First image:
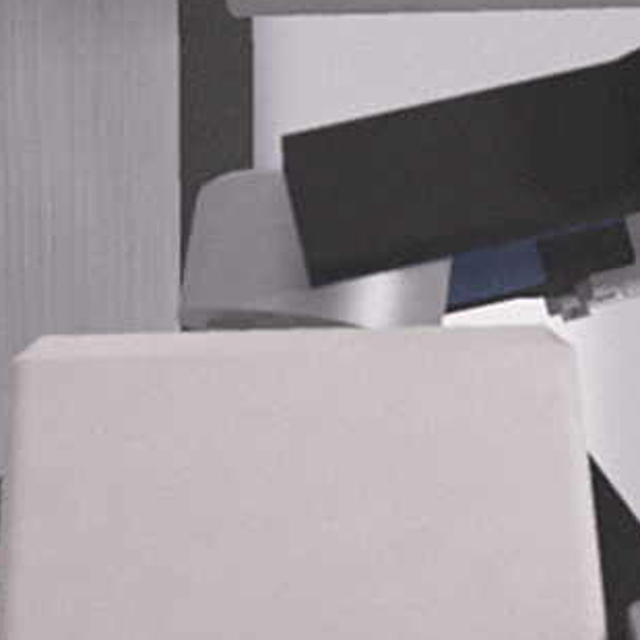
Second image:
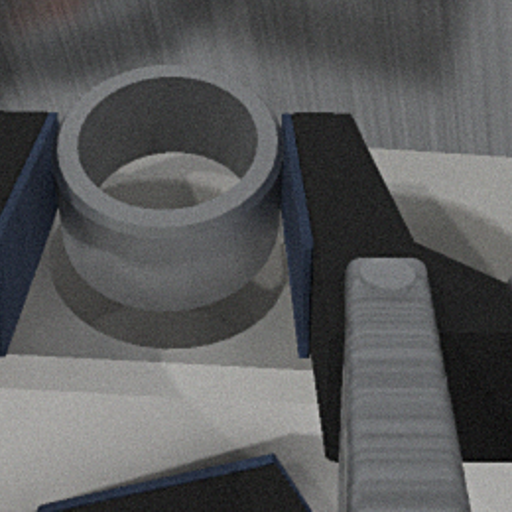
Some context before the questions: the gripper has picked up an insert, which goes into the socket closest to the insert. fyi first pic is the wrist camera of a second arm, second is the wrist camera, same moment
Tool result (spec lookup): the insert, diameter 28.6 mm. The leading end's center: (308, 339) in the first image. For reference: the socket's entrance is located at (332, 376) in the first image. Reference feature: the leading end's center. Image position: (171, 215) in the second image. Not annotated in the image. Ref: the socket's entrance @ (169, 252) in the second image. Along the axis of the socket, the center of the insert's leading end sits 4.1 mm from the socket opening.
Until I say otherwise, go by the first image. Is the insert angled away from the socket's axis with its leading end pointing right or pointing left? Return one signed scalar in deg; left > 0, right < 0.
10.4

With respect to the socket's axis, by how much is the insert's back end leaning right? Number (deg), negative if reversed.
10.4

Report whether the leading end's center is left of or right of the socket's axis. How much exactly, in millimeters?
left, 2.5 mm

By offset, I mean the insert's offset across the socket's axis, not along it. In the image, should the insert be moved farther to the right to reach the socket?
Yes

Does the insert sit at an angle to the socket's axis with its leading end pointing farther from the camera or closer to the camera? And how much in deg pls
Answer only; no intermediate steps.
farther, 4.0 deg
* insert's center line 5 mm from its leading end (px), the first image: (314, 295)
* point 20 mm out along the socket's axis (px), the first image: (326, 202)
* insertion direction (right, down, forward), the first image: [0.05, 0.97, -0.25]
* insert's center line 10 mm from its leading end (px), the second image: (169, 163)
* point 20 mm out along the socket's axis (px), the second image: (179, 127)
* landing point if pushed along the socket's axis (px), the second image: (169, 238)
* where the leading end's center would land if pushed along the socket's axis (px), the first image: (309, 376)
